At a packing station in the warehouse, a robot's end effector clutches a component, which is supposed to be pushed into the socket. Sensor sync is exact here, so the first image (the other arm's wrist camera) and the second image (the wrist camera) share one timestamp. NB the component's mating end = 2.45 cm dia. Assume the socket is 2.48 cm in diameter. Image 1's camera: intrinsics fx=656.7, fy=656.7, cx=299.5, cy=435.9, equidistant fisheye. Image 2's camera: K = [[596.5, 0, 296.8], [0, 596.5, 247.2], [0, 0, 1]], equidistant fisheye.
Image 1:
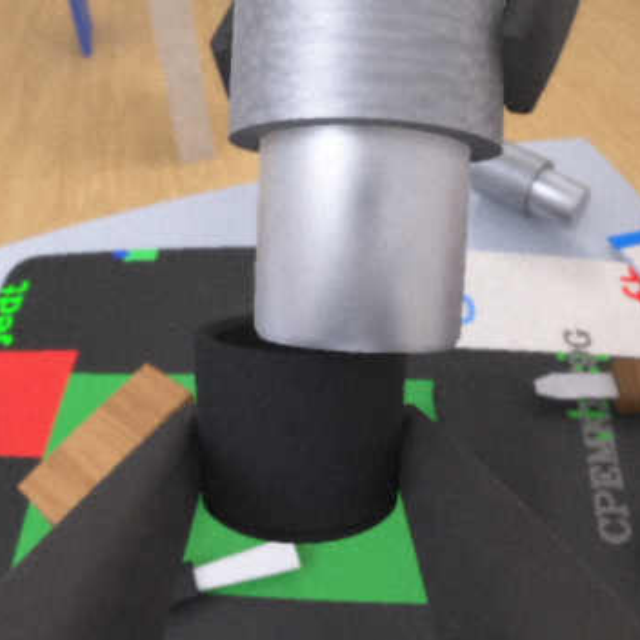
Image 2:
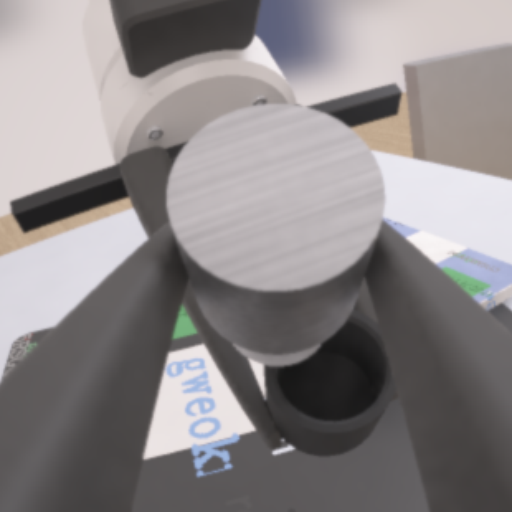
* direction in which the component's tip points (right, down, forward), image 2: [-0.03, 0.44, 0.90]
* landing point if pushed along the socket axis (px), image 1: (356, 355)

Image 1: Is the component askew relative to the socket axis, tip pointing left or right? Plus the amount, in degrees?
left, 2°

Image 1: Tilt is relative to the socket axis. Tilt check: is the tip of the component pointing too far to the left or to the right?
left
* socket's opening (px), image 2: (331, 366)
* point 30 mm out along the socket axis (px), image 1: (300, 116)
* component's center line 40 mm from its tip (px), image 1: (368, 12)
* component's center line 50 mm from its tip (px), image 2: (276, 202)
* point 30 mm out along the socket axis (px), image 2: (345, 308)

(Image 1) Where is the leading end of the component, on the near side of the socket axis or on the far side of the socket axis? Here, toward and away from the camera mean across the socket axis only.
near side

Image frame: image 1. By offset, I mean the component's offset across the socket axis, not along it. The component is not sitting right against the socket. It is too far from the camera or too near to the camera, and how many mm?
Too near to the camera, by 15 mm.
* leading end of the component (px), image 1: (357, 338)
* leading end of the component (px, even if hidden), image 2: (277, 315)

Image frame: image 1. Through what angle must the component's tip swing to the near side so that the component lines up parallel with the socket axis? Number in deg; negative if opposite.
-5

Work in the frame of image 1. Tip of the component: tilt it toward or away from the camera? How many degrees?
Away, 5°
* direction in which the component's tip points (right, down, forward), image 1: [-0.03, 0.96, 0.27]
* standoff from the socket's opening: 0.002 m
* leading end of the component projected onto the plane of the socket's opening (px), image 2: (277, 318)
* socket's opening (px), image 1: (300, 329)

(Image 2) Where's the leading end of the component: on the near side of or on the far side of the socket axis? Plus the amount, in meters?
far side, 0.010 m

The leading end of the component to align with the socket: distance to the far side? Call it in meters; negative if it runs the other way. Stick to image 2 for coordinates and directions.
-0.010
